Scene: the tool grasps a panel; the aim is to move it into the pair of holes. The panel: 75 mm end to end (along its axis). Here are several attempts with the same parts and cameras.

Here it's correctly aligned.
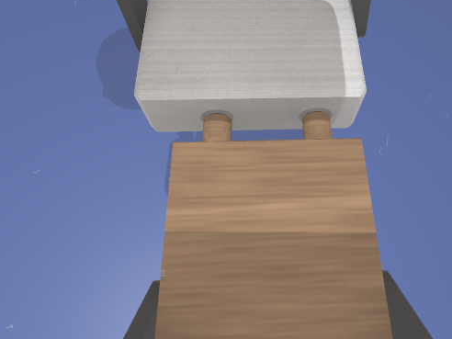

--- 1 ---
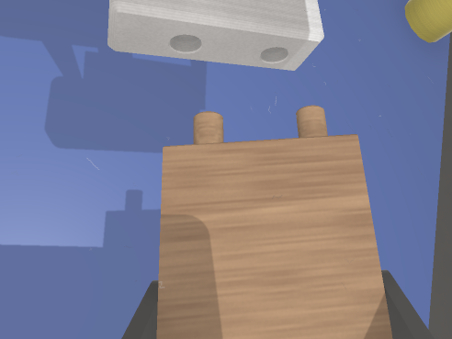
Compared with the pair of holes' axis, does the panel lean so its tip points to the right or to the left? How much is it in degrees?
Right, 2 degrees

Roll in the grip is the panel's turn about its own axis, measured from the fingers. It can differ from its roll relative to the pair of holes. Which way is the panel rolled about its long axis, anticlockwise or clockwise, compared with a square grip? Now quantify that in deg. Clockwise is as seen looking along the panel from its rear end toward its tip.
0 degrees

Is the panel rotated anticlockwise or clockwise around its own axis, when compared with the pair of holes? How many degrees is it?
Anticlockwise, 21 degrees

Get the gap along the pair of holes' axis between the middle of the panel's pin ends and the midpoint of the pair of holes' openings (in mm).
24.0 mm

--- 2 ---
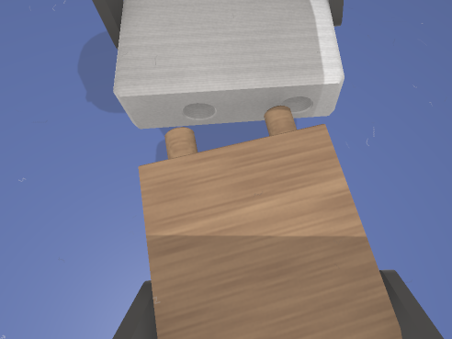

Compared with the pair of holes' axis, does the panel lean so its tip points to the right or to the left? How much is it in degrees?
Left, 10 degrees

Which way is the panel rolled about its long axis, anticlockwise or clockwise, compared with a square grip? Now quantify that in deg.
0 degrees

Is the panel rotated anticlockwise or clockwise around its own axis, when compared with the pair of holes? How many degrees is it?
0 degrees

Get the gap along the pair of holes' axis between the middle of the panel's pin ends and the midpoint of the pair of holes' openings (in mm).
4.0 mm

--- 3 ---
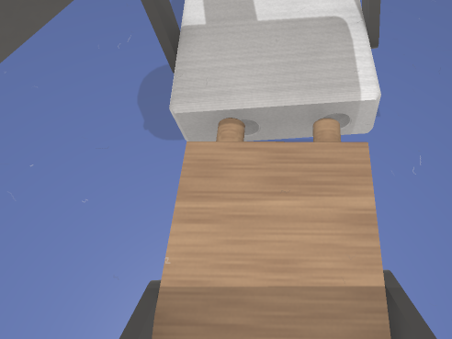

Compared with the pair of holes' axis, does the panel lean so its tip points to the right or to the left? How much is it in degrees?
Right, 4 degrees

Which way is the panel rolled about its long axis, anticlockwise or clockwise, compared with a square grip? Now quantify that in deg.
Anticlockwise, 4 degrees

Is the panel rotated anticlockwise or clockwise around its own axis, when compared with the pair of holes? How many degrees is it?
Clockwise, 2 degrees

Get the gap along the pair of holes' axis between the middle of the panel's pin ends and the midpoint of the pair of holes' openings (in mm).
2.0 mm

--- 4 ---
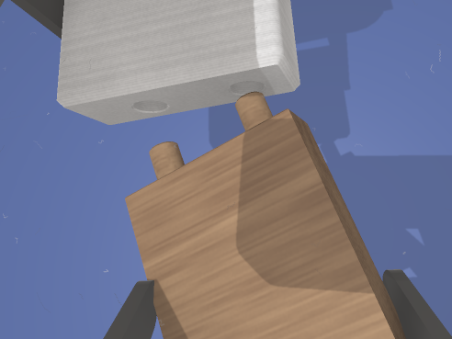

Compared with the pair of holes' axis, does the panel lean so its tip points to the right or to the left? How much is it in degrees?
Left, 16 degrees

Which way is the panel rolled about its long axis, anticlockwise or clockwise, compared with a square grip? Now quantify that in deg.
Anticlockwise, 24 degrees

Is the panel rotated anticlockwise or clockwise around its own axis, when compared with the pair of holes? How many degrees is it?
Anticlockwise, 5 degrees

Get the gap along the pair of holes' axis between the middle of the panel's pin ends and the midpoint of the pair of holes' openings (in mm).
6.5 mm

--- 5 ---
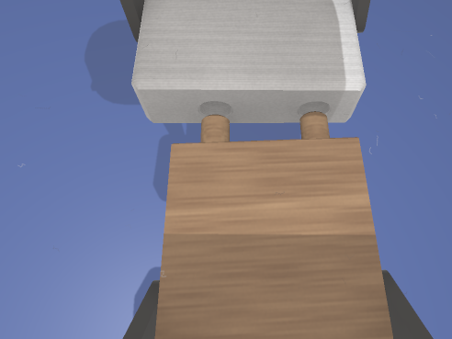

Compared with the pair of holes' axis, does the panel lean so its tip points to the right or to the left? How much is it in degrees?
Left, 1 degree

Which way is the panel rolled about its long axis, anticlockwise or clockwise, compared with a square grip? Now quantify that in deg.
0 degrees

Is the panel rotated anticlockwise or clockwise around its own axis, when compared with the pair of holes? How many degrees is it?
Anticlockwise, 2 degrees

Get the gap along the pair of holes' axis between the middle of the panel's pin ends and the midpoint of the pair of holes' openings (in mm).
1.6 mm

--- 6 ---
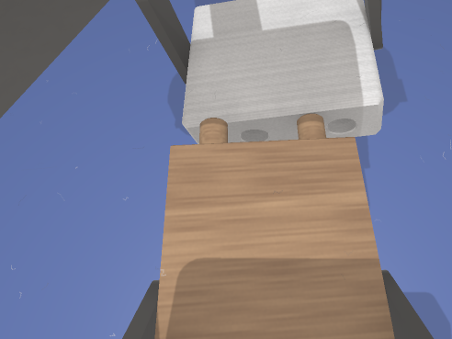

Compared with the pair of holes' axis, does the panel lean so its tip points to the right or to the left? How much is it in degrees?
Left, 2 degrees

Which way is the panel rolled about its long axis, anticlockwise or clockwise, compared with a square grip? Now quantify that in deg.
0 degrees

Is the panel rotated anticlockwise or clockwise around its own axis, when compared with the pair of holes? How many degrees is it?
Clockwise, 12 degrees

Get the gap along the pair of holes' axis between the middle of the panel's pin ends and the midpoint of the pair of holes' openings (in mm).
2.1 mm

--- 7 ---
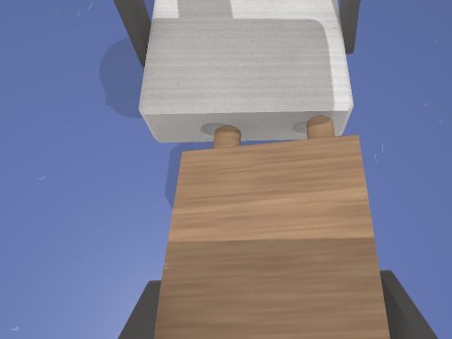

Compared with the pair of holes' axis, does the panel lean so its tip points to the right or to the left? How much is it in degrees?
Right, 2 degrees

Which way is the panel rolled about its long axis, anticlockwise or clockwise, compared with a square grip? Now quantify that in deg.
Anticlockwise, 11 degrees

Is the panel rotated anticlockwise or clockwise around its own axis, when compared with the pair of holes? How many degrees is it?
Anticlockwise, 11 degrees

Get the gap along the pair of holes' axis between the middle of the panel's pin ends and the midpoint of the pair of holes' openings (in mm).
0.8 mm
